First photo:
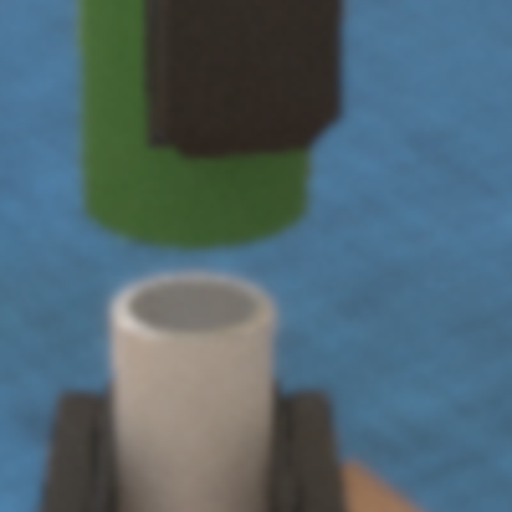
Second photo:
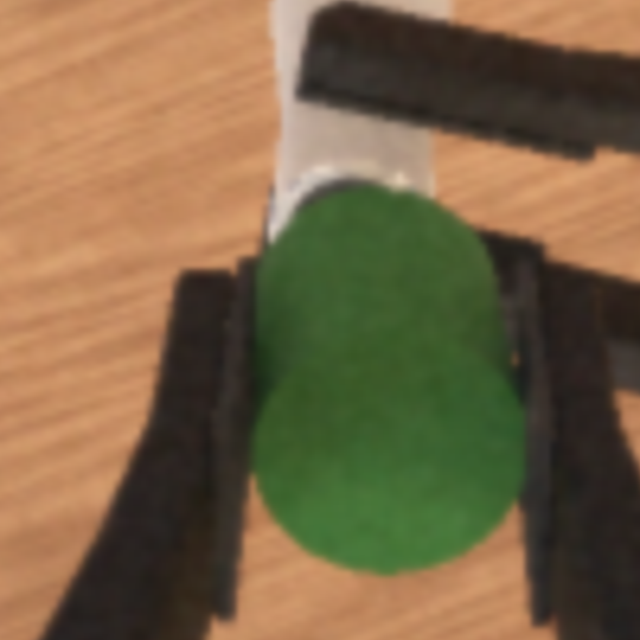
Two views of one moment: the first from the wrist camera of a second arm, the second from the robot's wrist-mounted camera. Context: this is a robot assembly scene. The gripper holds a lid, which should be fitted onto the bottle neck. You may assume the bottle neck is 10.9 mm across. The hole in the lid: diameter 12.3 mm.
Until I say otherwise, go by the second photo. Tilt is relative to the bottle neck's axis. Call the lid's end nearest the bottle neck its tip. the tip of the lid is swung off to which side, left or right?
left
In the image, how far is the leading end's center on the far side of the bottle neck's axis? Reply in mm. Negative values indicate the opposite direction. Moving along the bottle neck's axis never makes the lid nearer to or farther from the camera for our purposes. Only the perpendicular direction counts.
0.1
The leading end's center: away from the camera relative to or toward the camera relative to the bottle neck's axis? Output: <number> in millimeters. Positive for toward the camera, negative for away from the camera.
-0.1
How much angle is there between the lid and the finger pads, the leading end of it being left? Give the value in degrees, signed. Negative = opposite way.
3
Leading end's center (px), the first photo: (195, 202)
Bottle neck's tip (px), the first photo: (192, 305)
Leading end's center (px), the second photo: (374, 296)
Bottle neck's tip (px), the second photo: (352, 239)
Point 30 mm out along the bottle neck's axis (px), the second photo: (342, 479)
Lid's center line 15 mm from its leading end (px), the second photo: (387, 416)
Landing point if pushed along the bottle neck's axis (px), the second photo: (375, 241)
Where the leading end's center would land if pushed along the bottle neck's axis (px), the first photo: (195, 314)
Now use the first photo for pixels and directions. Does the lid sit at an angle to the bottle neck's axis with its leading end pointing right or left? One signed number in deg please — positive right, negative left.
-1
